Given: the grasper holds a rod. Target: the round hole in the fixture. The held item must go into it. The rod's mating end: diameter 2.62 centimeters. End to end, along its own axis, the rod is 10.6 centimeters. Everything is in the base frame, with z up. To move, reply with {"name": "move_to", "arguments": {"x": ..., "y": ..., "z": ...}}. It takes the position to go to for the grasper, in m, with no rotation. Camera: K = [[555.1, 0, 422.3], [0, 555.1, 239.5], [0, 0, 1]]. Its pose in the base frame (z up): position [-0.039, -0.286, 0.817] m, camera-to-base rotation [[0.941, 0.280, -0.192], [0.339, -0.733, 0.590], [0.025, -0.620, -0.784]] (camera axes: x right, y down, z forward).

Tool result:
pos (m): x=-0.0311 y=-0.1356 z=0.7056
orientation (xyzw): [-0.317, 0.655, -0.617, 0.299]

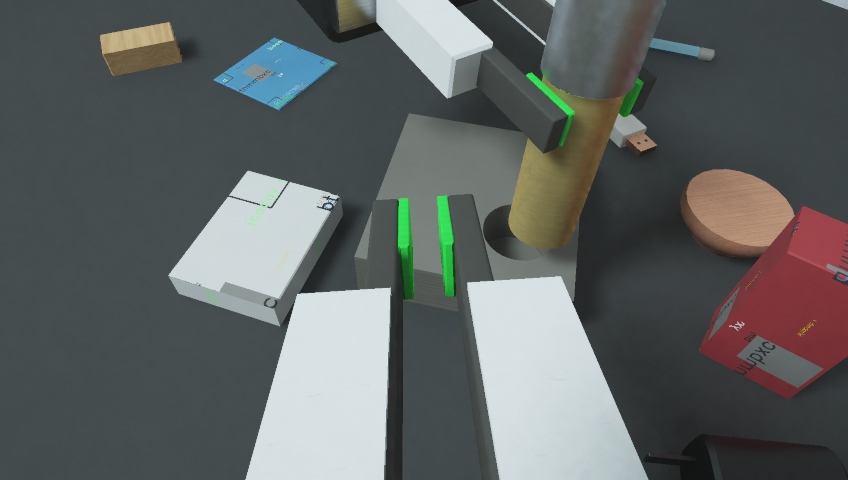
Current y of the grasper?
-0.1356
